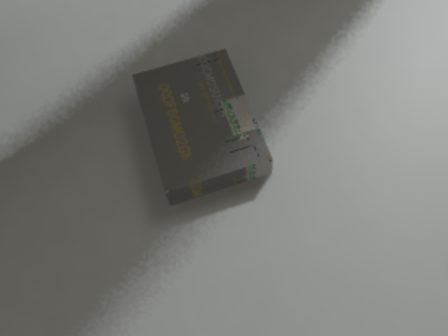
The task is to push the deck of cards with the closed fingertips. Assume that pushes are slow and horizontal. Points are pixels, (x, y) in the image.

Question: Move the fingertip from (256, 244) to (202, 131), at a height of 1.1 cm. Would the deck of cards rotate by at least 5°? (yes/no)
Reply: no
